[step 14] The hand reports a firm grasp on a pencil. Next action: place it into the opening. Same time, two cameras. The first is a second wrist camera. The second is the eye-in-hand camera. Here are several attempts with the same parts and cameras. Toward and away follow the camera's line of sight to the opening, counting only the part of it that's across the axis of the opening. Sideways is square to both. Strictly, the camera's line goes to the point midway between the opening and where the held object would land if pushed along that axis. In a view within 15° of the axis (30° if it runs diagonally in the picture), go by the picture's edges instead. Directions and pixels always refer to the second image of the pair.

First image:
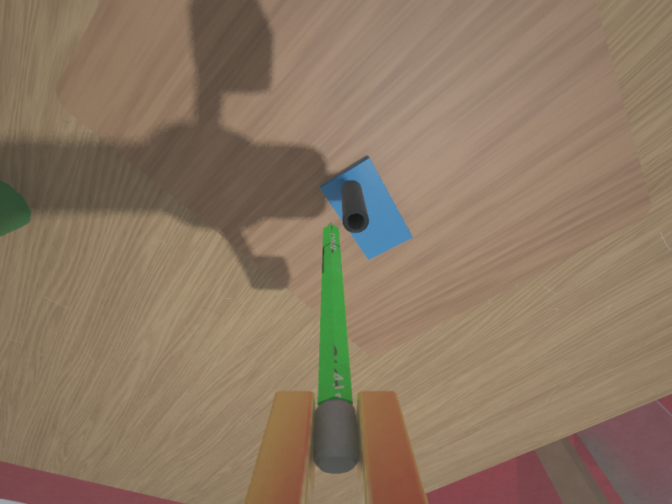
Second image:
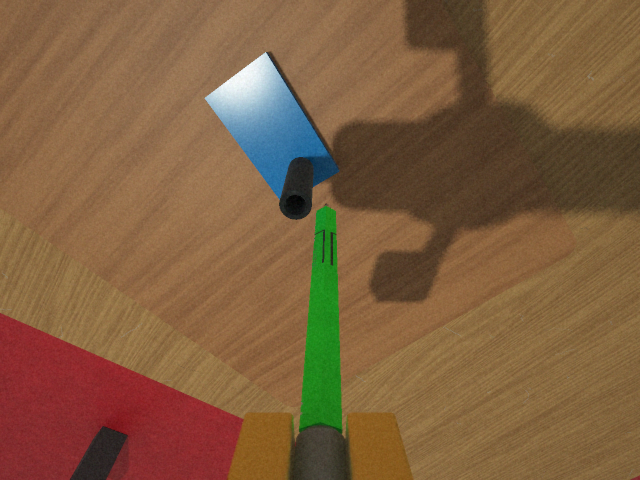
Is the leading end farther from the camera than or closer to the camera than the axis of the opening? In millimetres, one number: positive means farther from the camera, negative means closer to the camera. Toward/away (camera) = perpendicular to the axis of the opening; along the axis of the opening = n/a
-1.6
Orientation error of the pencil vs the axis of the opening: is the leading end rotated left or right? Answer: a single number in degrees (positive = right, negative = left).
1
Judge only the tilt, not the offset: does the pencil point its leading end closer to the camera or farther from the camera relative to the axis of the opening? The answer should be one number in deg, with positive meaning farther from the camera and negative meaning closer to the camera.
-2
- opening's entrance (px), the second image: (295, 205)
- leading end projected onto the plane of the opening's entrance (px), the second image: (326, 204)
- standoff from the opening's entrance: 0.4 mm

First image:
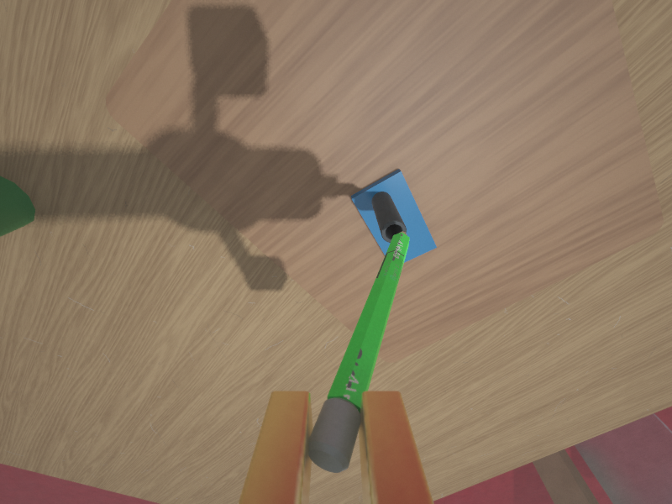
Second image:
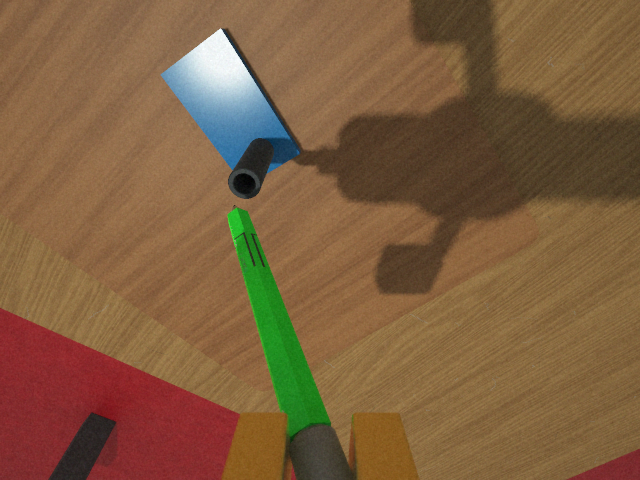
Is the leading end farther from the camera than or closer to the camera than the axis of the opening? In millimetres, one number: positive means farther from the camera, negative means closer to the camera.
6.4
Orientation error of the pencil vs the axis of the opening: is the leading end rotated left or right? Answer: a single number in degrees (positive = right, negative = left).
-18
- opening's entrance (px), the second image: (244, 184)
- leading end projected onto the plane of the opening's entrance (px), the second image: (239, 196)
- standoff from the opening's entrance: 10.5 mm

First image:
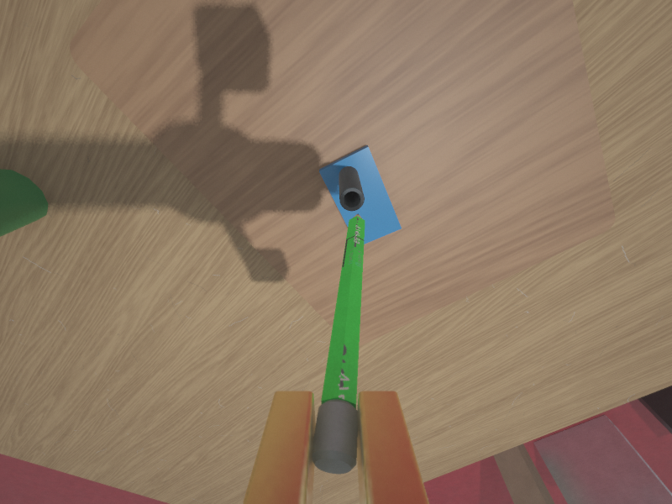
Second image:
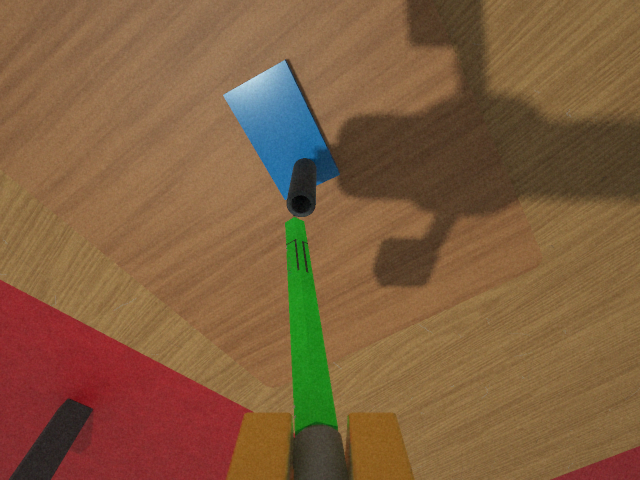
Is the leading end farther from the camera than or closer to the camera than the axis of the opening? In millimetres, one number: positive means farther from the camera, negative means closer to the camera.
-1.8
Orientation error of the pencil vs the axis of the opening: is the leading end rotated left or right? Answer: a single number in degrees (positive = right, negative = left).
-6
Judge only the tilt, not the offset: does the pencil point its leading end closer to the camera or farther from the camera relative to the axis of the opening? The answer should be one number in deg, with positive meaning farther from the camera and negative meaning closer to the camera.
4
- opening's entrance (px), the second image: (301, 204)
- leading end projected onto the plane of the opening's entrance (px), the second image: (296, 200)
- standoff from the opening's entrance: 16.8 mm

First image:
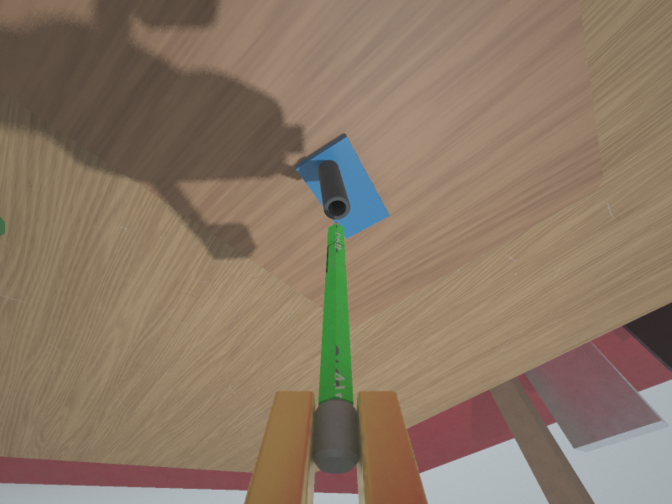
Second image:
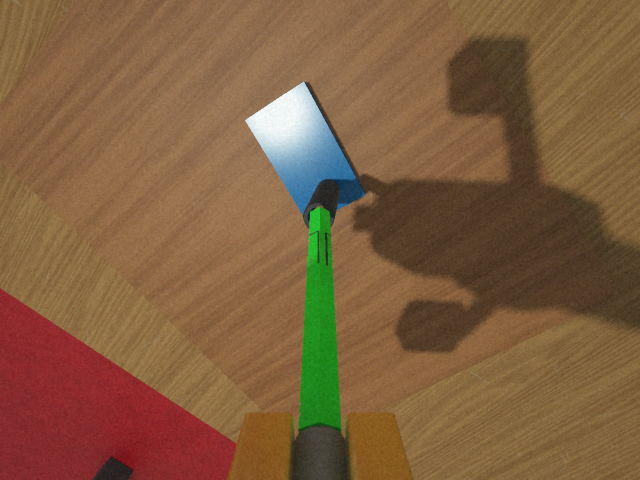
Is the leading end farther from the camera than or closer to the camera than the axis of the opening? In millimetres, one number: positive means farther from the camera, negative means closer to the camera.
-6.7
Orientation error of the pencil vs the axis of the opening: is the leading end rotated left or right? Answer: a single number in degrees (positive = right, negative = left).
-9
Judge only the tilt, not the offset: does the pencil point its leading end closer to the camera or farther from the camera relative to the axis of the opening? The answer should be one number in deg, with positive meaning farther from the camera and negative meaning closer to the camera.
-6
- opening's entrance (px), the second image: (318, 217)
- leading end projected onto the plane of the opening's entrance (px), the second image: (320, 203)
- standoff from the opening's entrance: 3.0 mm

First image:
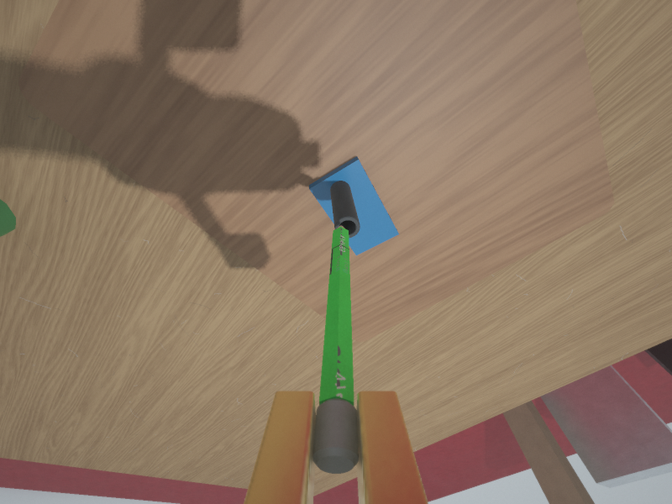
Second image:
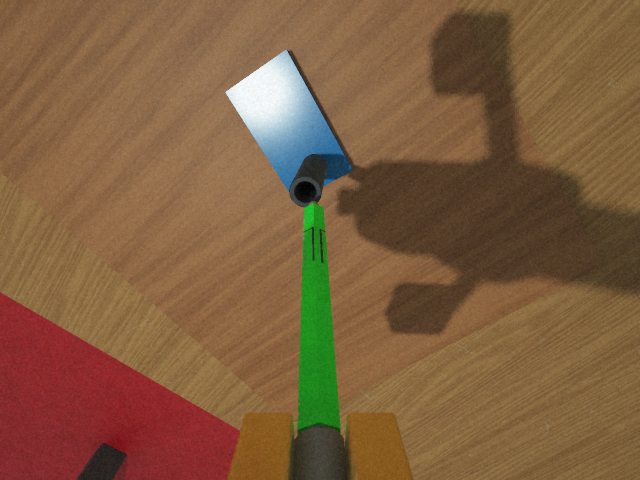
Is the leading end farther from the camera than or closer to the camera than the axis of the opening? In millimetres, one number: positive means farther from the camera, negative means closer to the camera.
1.9
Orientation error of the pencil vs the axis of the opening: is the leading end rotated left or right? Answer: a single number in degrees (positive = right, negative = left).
-7
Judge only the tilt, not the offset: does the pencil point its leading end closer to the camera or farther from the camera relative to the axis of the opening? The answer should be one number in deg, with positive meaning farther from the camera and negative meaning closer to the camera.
-5
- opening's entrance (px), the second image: (305, 192)
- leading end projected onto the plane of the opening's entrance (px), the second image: (314, 199)
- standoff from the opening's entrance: 2.6 mm
